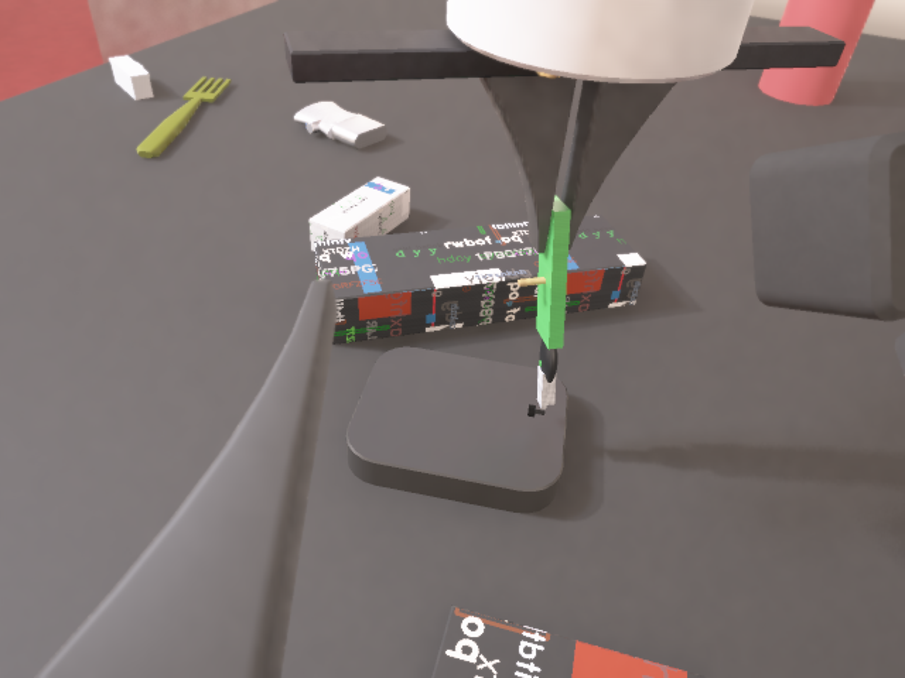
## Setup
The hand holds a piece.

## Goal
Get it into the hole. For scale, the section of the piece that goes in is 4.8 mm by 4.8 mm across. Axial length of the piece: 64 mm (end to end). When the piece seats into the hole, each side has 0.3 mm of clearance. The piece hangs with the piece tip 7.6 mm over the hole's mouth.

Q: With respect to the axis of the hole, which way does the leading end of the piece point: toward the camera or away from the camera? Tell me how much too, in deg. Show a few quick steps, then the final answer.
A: If it were straight, the piece would be seen about 46° from end-on
It's seen about 54° from end-on
Its top leans 54 - 46 = 8° away from the camera, so its leading end points toward the camera
=> toward, 8°

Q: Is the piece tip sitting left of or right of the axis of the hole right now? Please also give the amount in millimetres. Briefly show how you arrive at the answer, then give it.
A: Leading end at (546, 403), hole at (536, 411)
Gap along the axis ≈ 7.6 mm
Pushed straight in, it lands at (542, 421)
Its miss has a component of 8.0 px right
Scale that way ≈ 3.21 px/mm
Offset = 8.0 / 3.21 = 2.5 mm
=> right, 2.5 mm

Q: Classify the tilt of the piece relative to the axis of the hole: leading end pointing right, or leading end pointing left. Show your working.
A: Leading end at (546, 403)
50 mm back along its center line: (553, 252)
If it were straight, that would be at (576, 267)
The difference has a component of 26.5 px left
At about 3.83 px/mm, that's 26.5 / 3.83 = 6.9 mm
Its top leans asin(6.9 / 50) = 8° that way, so its leading end points right
=> right
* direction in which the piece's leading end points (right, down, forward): [0.03, 0.86, 0.50]
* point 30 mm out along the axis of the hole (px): (551, 339)
